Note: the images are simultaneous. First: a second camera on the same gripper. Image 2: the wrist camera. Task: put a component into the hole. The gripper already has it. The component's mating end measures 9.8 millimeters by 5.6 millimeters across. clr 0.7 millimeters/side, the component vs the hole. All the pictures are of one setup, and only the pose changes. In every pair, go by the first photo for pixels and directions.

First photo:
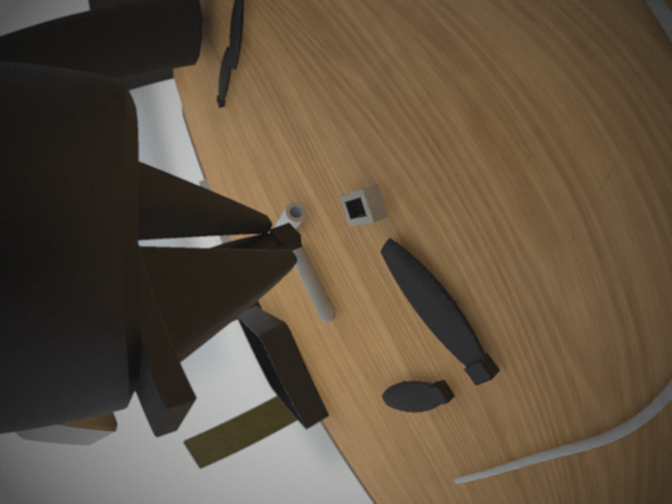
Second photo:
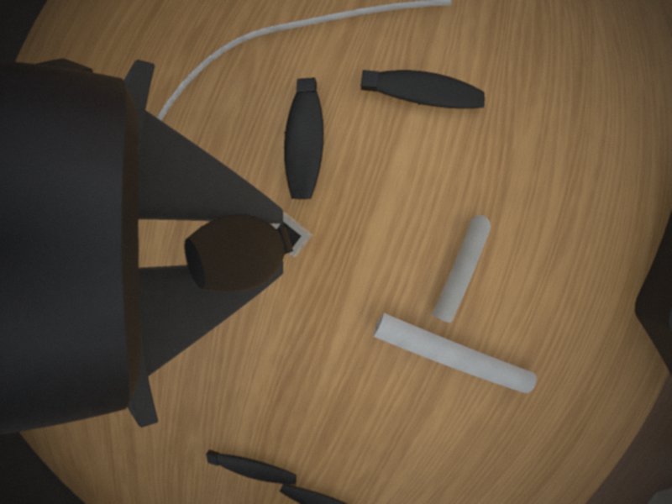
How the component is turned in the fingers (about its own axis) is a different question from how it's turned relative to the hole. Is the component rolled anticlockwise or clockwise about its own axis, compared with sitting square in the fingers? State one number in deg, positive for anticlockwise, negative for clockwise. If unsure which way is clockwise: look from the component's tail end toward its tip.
17
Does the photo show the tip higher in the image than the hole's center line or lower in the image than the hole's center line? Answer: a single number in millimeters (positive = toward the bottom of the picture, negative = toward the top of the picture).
1
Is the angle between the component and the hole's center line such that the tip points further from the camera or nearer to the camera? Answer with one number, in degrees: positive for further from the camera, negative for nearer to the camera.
-3
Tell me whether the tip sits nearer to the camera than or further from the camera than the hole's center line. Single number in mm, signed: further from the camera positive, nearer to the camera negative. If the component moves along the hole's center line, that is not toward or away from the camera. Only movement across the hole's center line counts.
6
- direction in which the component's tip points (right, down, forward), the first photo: [0.84, -0.35, 0.42]

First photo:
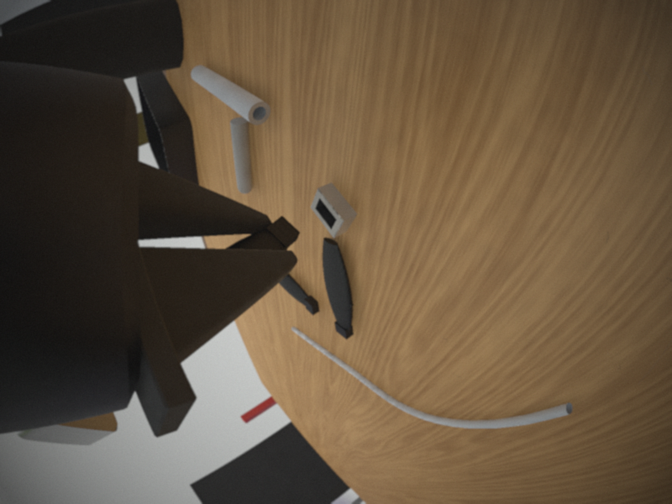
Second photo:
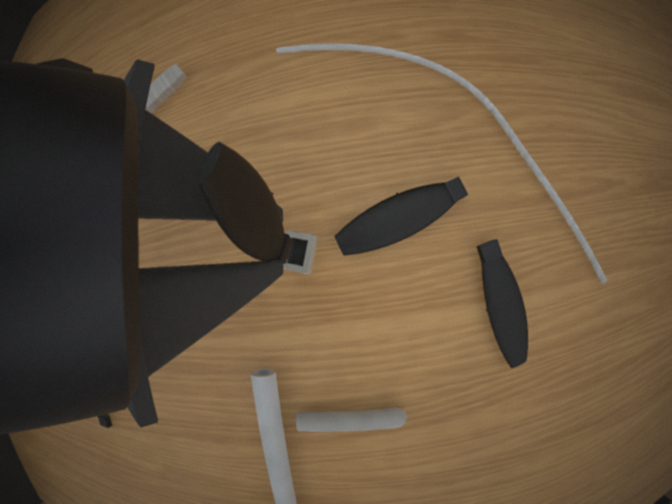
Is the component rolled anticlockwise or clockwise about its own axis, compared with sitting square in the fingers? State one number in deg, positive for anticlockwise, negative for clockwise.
-14
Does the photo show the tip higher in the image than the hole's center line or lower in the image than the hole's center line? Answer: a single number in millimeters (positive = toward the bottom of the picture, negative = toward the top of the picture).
-1
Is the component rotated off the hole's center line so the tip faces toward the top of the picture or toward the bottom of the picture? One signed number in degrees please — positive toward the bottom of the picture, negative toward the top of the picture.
-12
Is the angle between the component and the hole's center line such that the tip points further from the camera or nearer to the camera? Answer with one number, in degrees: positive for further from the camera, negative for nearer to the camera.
6
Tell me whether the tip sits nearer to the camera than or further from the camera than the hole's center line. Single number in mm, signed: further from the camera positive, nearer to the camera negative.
-1
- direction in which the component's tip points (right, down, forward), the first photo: [0.60, -0.60, 0.52]

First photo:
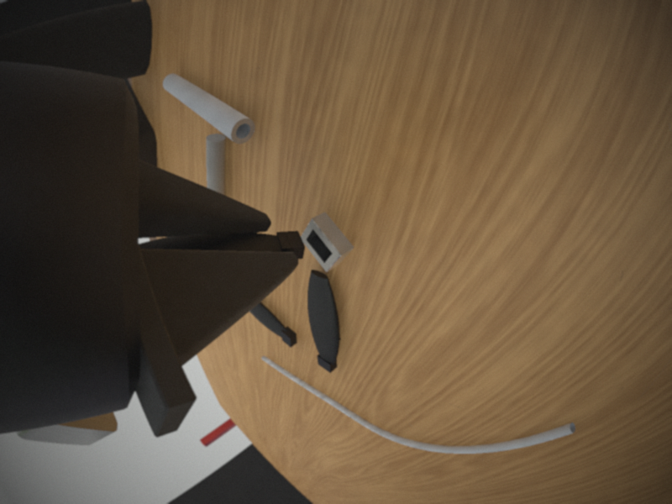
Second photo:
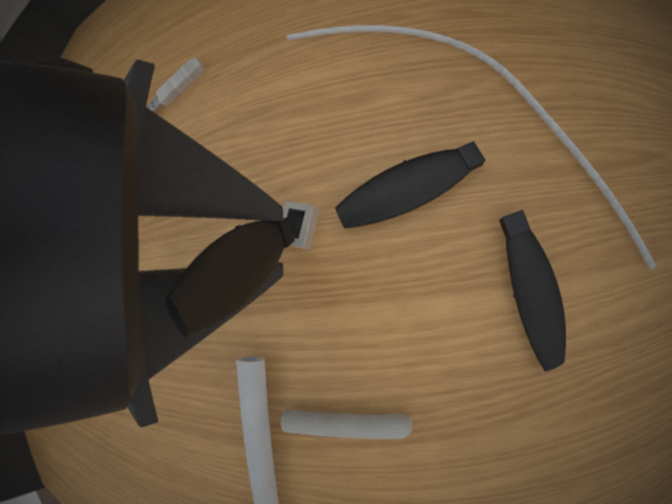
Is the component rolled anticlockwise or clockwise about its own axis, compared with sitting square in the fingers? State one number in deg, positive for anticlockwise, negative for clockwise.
11
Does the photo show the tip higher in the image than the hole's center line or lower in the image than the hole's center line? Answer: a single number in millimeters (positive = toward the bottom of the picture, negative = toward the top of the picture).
-4
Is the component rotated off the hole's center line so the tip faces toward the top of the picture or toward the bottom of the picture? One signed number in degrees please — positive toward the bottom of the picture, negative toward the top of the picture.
23
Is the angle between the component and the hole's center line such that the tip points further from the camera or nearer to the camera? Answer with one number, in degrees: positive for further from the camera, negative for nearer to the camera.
-15
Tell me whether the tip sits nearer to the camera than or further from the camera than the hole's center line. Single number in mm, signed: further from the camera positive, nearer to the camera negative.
1
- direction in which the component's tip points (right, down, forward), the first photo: [0.91, -0.07, 0.40]

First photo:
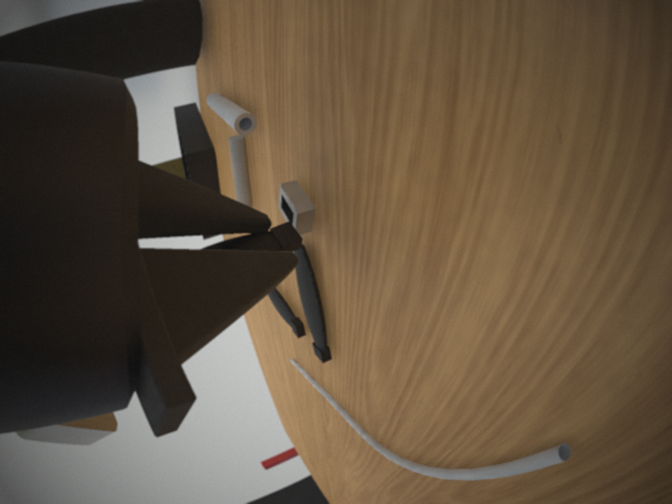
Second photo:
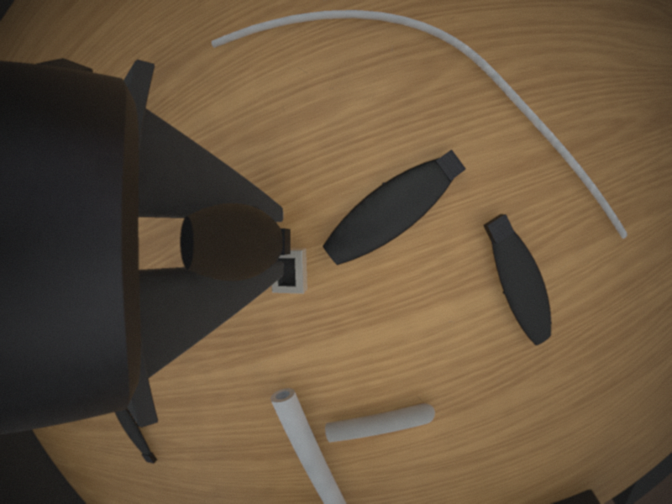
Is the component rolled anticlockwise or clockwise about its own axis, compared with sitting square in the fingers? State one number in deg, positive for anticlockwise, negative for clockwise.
0
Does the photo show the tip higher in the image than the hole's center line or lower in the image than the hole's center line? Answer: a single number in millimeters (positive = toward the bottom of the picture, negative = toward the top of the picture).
10
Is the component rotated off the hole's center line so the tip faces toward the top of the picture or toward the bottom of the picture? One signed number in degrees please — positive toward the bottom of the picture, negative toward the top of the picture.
-5
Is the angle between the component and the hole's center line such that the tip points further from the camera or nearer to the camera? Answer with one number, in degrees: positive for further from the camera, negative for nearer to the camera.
3
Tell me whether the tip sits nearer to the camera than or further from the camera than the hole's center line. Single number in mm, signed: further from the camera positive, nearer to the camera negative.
-8
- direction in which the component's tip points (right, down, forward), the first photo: [0.80, -0.38, 0.47]

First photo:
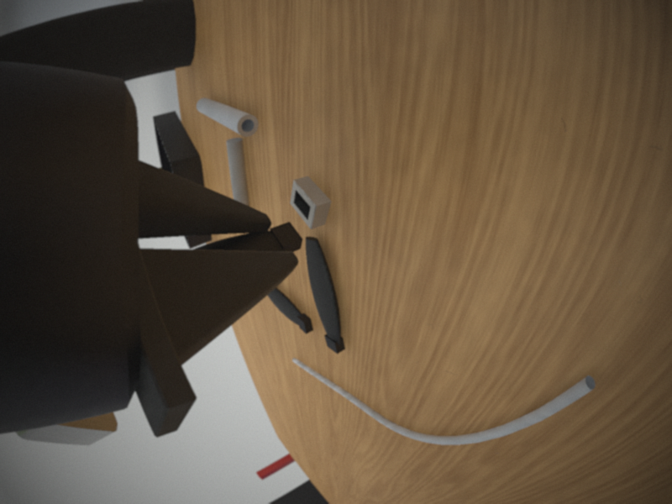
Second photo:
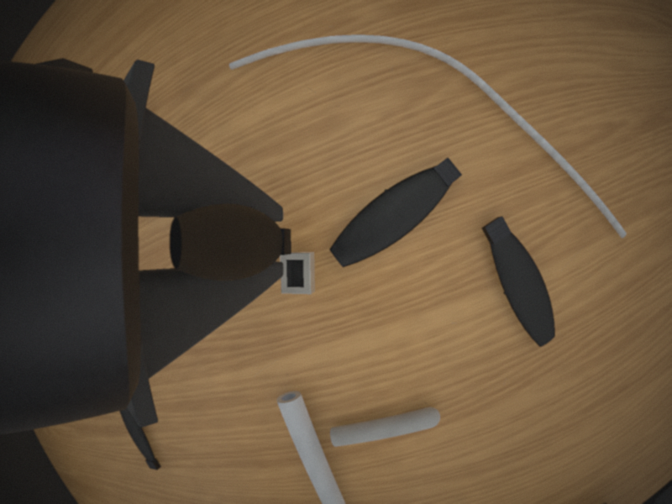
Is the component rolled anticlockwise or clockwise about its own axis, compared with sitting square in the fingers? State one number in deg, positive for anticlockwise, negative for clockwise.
0
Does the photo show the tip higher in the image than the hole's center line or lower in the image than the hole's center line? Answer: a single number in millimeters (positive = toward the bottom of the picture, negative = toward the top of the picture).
11
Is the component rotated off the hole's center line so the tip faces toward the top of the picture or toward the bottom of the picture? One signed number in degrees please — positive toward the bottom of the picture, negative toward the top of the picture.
0
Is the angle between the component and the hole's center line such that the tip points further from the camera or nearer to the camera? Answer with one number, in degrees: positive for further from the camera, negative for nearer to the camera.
0
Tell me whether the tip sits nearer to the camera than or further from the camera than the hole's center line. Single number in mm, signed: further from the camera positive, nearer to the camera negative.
-9
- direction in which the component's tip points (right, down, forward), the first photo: [0.79, -0.35, 0.51]
